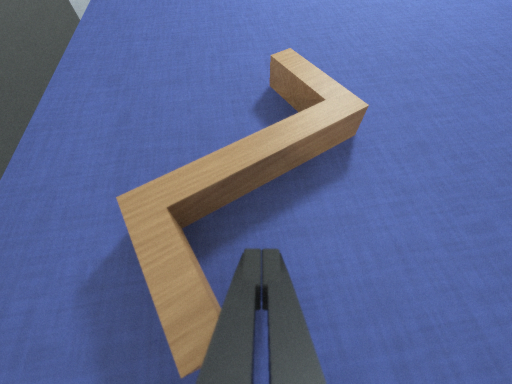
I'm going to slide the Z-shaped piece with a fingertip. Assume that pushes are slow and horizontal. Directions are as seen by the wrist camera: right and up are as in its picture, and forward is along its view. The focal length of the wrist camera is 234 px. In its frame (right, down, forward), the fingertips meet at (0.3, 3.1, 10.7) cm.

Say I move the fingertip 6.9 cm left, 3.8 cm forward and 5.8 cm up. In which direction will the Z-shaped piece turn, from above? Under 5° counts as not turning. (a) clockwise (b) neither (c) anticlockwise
a
